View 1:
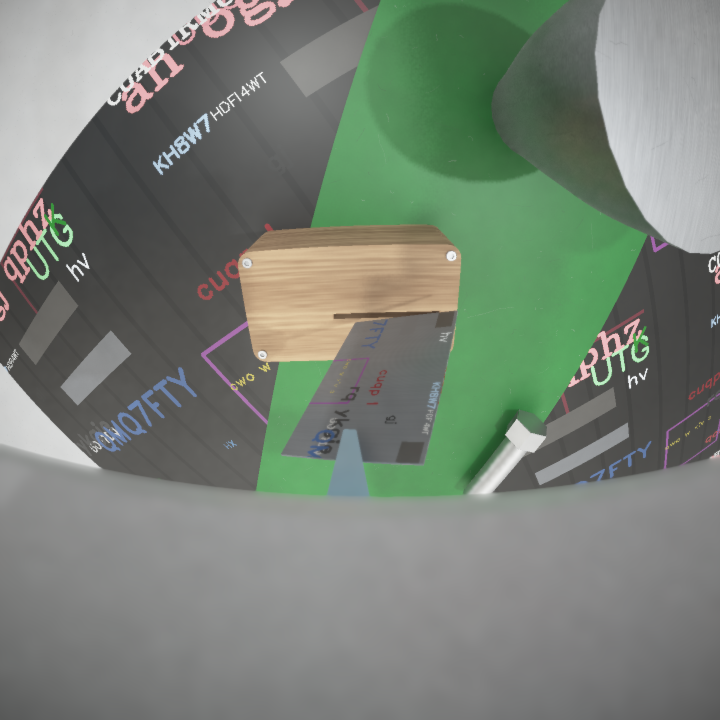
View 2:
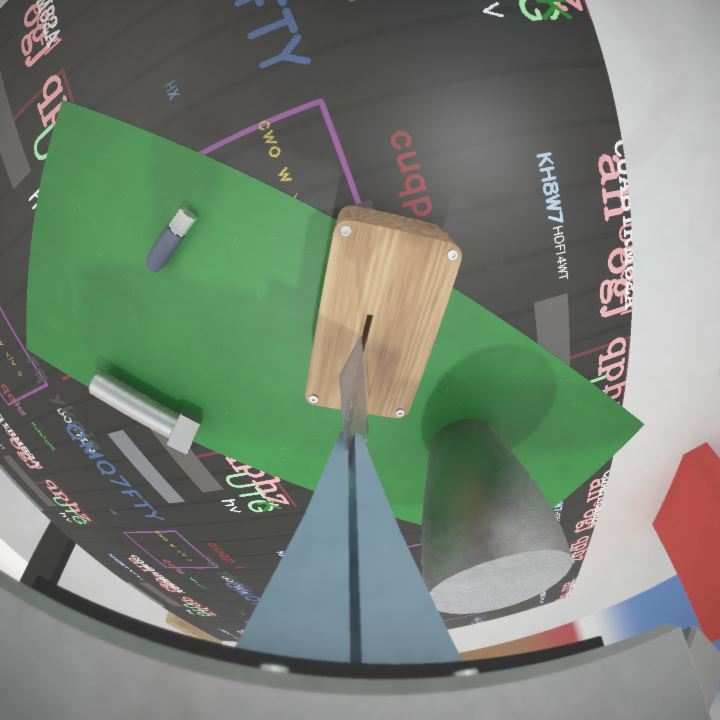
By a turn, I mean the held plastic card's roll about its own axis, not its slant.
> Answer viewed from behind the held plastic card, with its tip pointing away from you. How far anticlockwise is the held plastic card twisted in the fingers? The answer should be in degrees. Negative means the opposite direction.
19
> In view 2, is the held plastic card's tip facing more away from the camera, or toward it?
away
